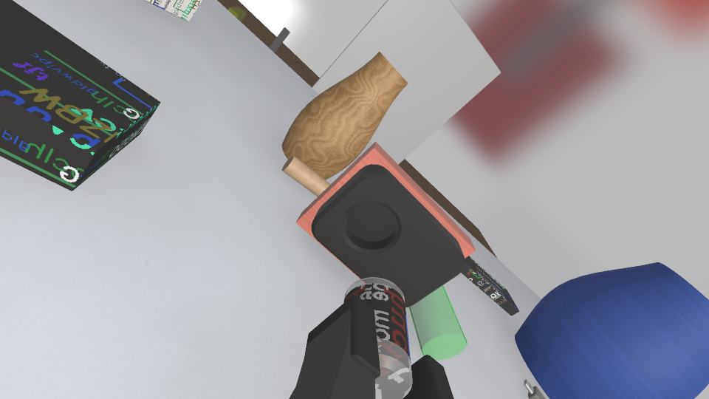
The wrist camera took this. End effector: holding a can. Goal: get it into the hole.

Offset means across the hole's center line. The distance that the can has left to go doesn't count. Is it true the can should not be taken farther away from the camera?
Yes
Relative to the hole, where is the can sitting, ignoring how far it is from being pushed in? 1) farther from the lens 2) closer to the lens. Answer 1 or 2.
1
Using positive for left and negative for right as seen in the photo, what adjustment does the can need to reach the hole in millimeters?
+3.9 mm
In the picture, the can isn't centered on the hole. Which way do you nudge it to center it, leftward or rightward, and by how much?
Leftward, 3.9 mm
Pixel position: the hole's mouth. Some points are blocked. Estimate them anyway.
x=370, y=228
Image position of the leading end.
x=374, y=297
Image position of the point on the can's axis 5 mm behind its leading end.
x=374, y=307
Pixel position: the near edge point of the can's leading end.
x=376, y=278
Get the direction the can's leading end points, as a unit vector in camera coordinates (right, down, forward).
[0.08, -0.42, 0.90]
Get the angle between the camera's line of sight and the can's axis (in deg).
42.1°
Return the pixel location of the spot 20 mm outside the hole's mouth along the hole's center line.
x=367, y=254
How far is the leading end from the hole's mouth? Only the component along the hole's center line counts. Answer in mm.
26.8 mm
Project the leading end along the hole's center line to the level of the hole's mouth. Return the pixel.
x=377, y=256
